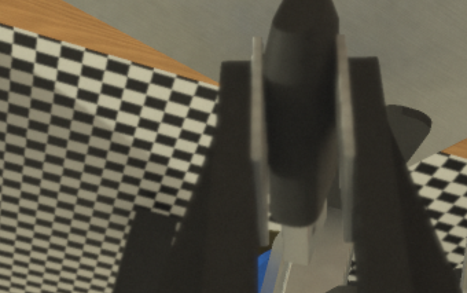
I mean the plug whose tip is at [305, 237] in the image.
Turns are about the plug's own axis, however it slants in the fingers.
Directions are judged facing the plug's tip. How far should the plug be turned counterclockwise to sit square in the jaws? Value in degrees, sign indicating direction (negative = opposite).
-18

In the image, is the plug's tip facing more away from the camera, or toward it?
away

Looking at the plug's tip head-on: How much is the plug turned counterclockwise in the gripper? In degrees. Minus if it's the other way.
+18

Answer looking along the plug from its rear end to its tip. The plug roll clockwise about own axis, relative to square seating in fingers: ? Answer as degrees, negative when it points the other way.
+18

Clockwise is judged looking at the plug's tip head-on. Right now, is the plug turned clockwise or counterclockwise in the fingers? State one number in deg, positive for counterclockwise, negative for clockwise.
+18
